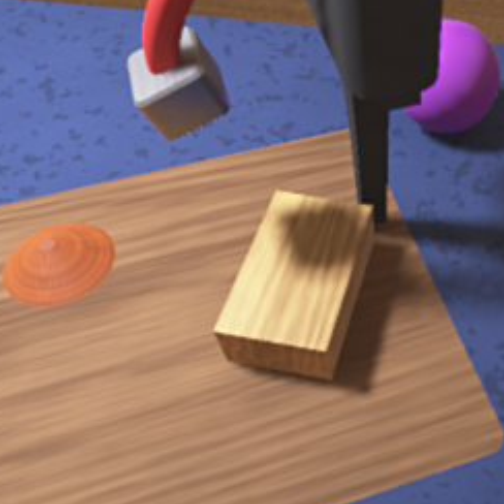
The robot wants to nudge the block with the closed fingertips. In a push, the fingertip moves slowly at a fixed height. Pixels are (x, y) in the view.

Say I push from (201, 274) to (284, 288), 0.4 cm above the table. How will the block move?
It slides along with almost no turn.
